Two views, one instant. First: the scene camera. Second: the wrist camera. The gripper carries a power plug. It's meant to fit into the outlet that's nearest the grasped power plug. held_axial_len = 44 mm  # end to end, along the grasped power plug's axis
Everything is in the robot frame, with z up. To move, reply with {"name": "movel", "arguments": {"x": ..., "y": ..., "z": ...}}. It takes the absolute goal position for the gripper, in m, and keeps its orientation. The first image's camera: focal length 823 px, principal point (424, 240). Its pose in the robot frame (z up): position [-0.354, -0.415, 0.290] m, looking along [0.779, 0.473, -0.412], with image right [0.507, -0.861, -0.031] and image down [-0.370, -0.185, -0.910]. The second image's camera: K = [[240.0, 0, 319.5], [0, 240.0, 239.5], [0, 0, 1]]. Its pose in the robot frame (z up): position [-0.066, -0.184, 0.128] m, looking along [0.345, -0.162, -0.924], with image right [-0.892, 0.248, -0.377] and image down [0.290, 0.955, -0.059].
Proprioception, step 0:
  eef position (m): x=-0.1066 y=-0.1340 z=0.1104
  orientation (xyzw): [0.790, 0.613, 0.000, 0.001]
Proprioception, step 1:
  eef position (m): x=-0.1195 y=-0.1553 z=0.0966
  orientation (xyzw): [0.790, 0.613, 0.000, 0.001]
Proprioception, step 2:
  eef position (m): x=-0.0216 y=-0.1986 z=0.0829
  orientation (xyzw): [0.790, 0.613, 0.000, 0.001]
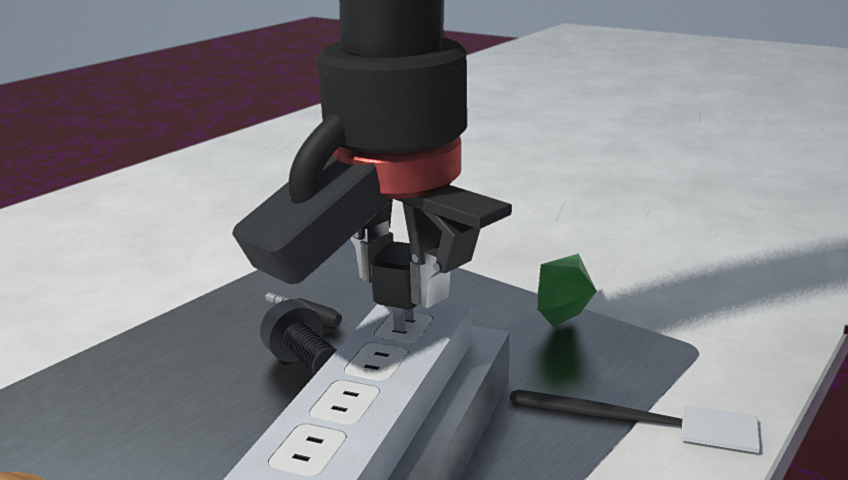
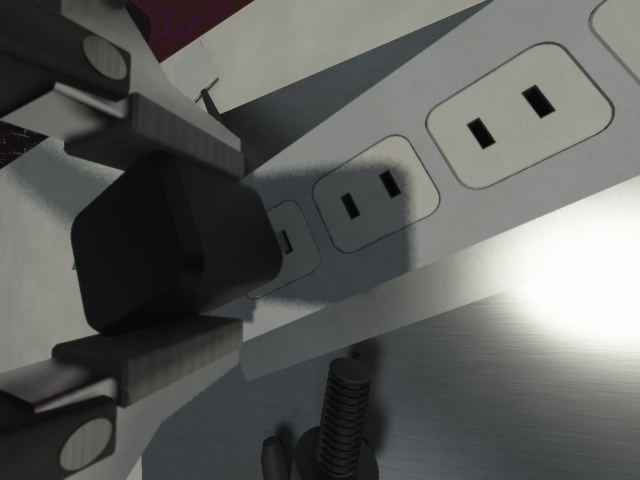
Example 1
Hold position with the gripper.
{"name": "movel", "arguments": {"x": -0.0216, "y": -0.1986, "z": 0.0829}}

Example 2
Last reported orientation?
[0.790, 0.613, 0.000, 0.001]

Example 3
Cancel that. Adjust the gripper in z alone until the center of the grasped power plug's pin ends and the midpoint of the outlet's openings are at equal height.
{"name": "movel", "arguments": {"x": -0.0216, "y": -0.1986, "z": 0.0827}}

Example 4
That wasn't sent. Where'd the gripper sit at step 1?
x=-0.1195 y=-0.1553 z=0.0966
